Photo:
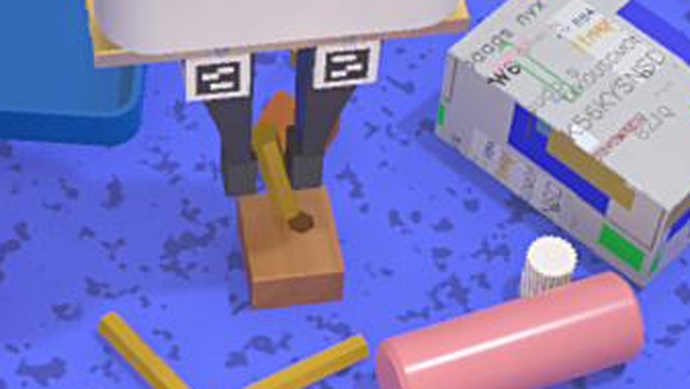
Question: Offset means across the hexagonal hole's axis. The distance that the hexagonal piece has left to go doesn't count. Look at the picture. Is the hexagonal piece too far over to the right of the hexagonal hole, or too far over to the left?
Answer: left
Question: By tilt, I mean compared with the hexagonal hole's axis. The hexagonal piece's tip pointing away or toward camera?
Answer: away
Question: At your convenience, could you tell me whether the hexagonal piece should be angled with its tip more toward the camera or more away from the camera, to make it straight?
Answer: Toward
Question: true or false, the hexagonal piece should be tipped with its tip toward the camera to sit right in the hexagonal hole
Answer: true
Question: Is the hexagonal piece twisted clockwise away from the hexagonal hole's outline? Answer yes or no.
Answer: Yes
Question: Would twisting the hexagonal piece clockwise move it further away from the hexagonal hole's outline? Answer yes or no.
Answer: Yes
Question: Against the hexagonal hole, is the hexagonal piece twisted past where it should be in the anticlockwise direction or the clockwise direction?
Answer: clockwise
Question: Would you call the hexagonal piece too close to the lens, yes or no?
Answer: No
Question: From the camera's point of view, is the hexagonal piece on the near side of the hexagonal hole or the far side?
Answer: The far side.
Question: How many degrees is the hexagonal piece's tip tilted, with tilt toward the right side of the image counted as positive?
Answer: 10°
